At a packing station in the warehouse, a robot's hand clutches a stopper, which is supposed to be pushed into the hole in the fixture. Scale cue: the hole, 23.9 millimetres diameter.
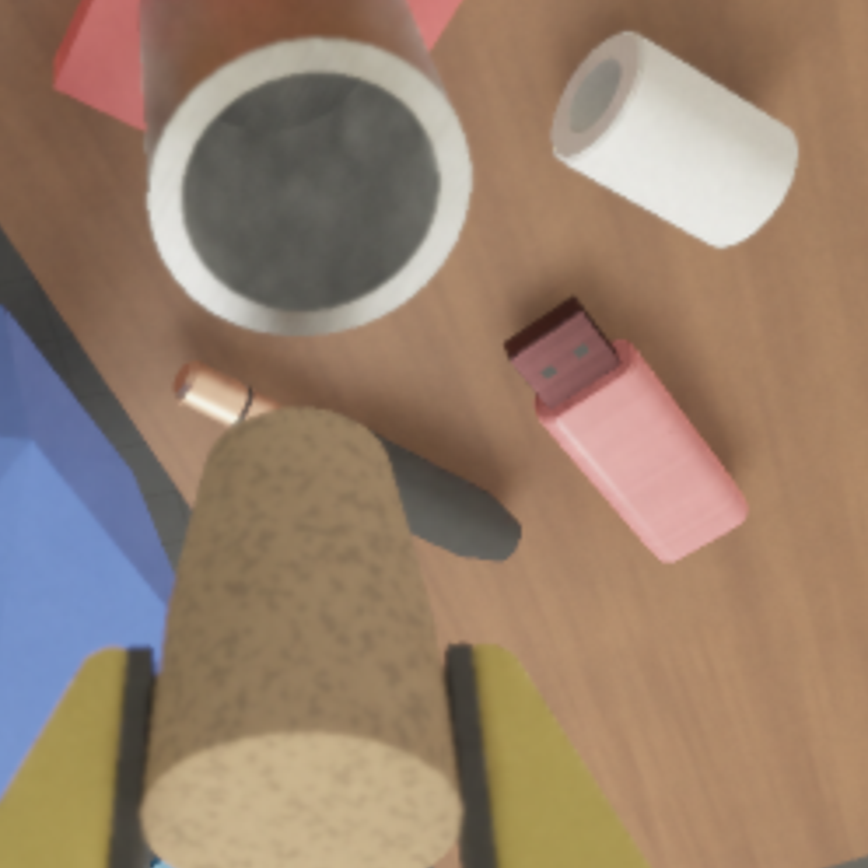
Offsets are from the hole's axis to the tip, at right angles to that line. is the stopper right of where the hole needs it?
no
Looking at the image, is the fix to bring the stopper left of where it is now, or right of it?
The fix is to bring it right.
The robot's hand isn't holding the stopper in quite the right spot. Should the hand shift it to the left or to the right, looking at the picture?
It should shift it to the right.
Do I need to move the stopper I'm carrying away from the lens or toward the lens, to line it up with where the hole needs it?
I need to move it toward the lens.
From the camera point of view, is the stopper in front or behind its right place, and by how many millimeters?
Behind, 22.1 mm
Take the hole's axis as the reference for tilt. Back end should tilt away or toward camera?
toward
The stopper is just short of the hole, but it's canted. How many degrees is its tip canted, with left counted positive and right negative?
-6°
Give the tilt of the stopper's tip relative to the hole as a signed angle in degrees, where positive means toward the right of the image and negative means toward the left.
+6°
